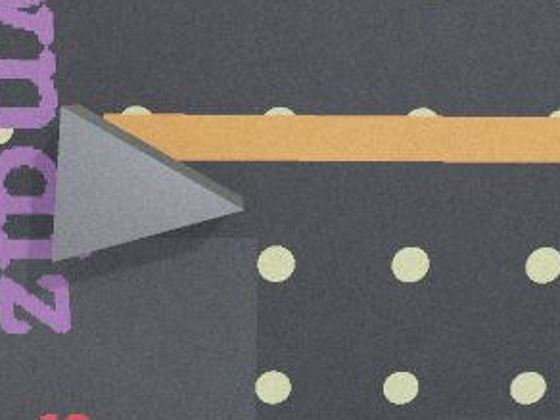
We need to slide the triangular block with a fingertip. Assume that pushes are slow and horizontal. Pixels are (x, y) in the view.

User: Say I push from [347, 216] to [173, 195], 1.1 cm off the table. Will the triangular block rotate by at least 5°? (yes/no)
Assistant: no
